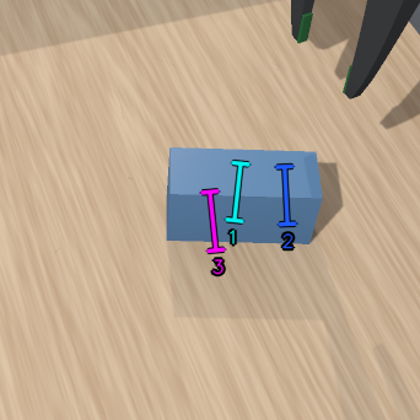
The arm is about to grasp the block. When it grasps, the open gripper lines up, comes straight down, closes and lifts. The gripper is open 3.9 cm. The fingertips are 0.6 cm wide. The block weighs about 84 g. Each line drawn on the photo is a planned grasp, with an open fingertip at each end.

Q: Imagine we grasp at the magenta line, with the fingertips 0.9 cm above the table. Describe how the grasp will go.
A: A finger hits the block on the way in.
